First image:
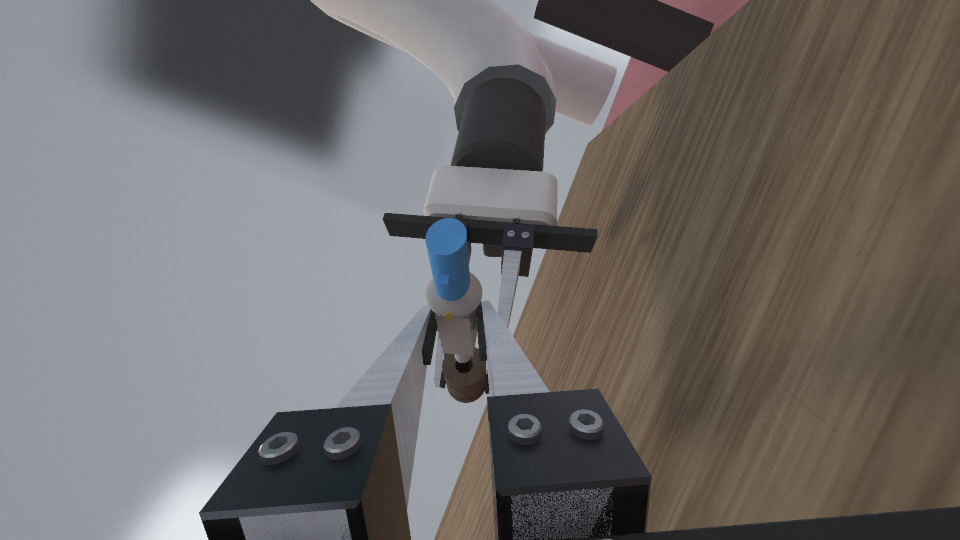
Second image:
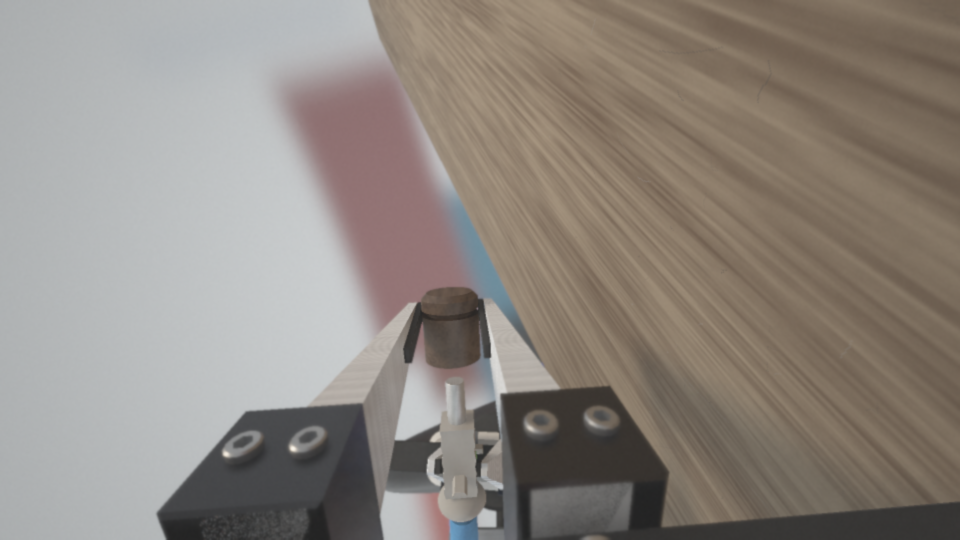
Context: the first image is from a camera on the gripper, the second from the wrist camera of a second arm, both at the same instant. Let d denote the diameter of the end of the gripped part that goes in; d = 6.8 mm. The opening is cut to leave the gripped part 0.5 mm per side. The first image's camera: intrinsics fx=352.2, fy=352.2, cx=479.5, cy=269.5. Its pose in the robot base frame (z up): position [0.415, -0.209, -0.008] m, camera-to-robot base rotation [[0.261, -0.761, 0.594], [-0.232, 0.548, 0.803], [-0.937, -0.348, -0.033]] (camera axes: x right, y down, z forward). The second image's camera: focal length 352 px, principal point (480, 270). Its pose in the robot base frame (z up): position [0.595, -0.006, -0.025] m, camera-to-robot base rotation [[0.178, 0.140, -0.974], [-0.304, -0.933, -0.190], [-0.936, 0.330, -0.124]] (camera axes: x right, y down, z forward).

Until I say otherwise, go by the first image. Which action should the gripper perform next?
It's lined up and straight, so guide it straight in.
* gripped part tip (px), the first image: (462, 355)
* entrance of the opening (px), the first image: (464, 364)
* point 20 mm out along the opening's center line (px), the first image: (461, 344)
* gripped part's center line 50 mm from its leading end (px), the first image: (453, 288)
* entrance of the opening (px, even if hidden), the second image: (453, 356)
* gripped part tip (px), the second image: (454, 380)
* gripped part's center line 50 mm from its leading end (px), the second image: (462, 503)
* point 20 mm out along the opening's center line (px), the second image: (456, 408)
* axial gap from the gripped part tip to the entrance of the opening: 0.91 cm
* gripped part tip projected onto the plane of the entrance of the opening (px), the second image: (453, 356)
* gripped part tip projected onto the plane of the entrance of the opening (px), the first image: (464, 364)
